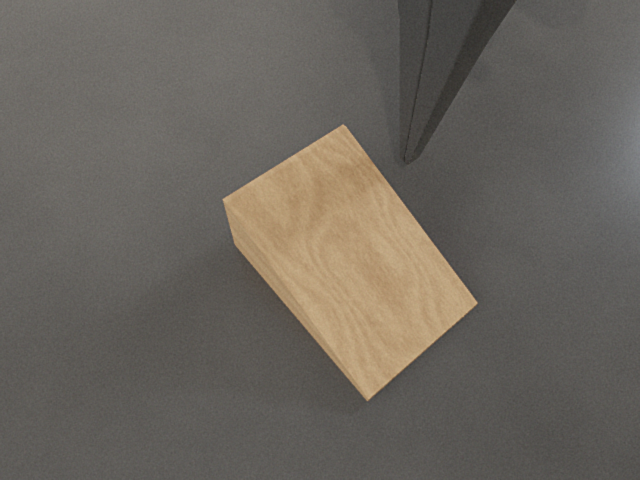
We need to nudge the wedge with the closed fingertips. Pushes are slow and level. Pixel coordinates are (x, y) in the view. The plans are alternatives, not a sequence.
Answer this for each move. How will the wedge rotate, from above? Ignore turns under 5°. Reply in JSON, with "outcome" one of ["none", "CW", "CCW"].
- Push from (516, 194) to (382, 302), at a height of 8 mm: {"outcome": "CW"}
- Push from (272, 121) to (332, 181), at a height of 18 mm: {"outcome": "CW"}
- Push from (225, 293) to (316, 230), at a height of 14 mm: {"outcome": "CW"}
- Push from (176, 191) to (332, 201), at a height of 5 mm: {"outcome": "CW"}
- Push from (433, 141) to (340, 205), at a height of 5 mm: {"outcome": "CCW"}
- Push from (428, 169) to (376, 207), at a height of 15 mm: {"outcome": "none"}
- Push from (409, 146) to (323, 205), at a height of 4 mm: {"outcome": "CCW"}
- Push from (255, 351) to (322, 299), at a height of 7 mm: {"outcome": "CCW"}
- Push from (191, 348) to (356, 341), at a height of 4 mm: {"outcome": "CCW"}
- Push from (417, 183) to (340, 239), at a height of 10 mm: {"outcome": "none"}
